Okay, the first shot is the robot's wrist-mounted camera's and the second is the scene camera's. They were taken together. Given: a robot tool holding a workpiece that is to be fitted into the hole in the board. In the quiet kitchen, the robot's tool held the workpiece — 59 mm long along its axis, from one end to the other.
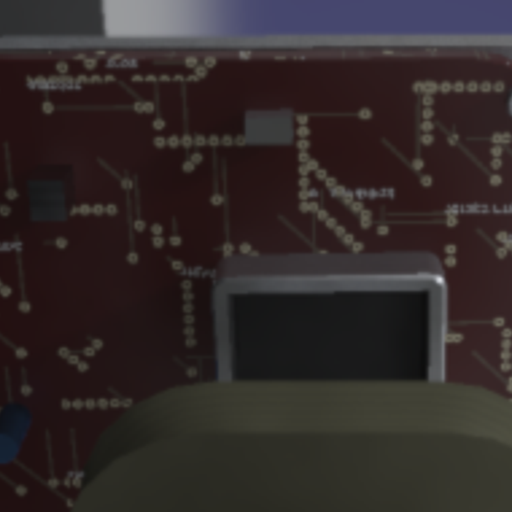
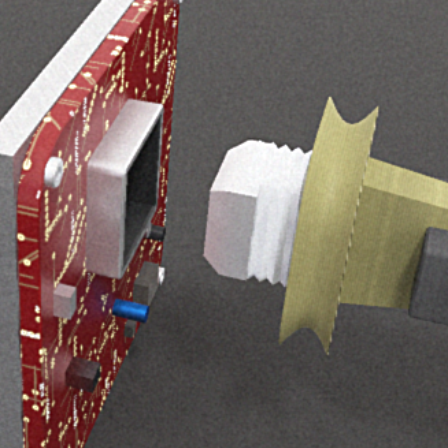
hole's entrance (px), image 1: [330, 381]
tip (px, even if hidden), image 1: [328, 459]
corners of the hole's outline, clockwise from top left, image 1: [232, 297], [425, 294], [423, 461], [240, 465]
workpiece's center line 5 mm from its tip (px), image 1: [327, 483]
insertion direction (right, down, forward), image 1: [-0.05, -0.37, 0.93]
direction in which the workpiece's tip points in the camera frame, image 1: [-0.05, -0.37, 0.93]
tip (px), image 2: [216, 202]
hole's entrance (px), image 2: [142, 191]
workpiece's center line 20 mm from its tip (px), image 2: [310, 222]
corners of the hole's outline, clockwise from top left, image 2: [160, 117], [155, 206], [123, 267], [127, 173]
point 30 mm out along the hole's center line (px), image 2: [281, 220]
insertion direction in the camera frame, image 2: [-0.94, -0.19, 0.29]
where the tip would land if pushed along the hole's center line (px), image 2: [144, 187]
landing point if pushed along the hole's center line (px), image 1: [328, 394]

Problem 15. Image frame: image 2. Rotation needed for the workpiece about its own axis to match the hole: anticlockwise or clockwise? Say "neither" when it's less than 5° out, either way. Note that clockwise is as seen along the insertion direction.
neither

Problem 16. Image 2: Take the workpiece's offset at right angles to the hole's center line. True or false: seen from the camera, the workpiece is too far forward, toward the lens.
False
